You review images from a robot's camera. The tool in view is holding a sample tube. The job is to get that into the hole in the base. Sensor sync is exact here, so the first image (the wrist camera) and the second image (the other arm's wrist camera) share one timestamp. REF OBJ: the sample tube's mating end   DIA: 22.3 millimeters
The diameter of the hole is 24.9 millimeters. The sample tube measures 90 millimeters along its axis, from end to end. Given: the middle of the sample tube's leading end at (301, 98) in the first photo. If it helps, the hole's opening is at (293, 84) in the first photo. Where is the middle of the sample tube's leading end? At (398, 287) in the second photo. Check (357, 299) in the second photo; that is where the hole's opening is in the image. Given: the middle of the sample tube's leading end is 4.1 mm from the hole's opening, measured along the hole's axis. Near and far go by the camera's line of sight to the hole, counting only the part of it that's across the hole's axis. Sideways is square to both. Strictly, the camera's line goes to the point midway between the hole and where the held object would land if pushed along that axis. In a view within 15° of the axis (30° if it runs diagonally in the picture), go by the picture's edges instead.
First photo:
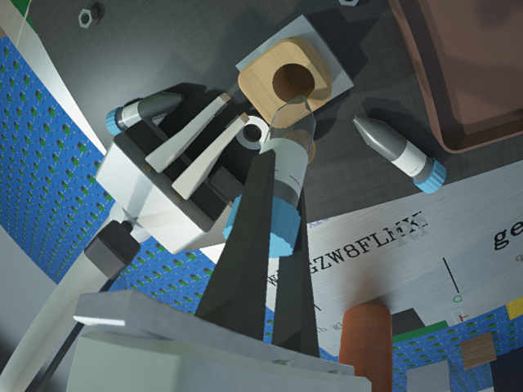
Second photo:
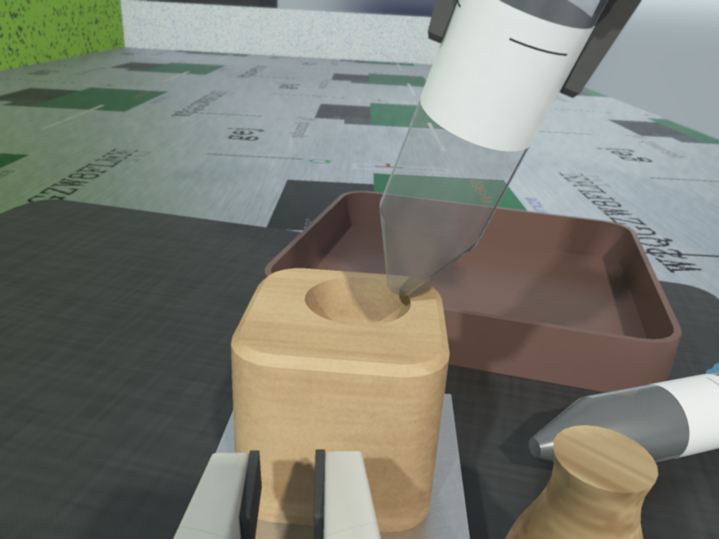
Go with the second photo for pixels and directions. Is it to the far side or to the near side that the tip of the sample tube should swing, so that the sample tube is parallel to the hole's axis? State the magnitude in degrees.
16° to the near side
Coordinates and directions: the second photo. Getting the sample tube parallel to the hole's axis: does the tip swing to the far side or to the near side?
Near side
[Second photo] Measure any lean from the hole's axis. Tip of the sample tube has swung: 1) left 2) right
1
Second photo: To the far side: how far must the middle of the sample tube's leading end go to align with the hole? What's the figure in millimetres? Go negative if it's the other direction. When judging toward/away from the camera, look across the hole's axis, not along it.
0.4
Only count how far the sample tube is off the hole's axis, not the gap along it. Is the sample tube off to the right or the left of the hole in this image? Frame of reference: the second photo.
The right
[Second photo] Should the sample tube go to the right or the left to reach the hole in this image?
The left
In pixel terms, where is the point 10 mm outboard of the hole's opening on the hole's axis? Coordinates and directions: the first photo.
(290, 87)
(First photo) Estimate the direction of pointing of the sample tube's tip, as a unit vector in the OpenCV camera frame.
[0.27, -0.82, 0.51]
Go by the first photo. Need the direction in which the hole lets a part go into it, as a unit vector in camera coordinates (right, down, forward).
[0.25, -0.57, 0.79]
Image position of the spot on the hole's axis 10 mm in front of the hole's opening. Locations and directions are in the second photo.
(360, 260)
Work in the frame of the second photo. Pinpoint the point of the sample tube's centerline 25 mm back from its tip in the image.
(438, 200)
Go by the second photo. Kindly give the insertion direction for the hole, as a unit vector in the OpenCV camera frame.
[-0.05, 0.92, 0.40]
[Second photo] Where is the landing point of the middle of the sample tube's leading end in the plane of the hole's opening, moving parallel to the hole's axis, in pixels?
(397, 303)
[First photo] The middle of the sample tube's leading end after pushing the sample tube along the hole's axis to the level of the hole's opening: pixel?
(302, 97)
